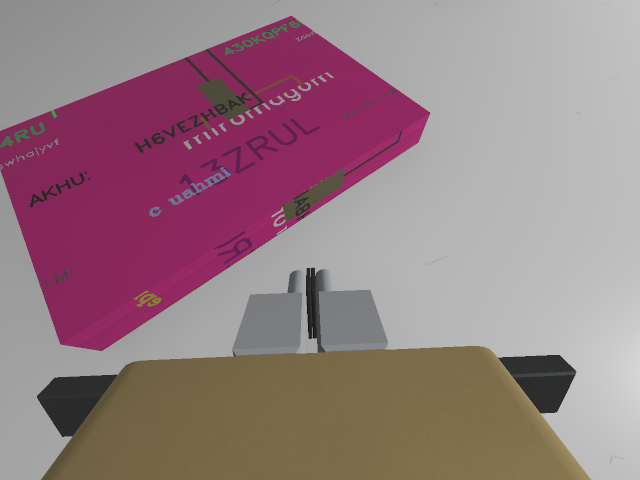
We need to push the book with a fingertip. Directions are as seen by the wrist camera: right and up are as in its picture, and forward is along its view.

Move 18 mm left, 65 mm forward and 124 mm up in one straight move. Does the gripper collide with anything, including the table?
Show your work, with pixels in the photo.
Path of the gripper's tip: [311, 291] to [285, 74]
Height above the table: 12 mm to 12 mm
After 33 mm, a finger hits the book at [284, 203].
Answer: Yes
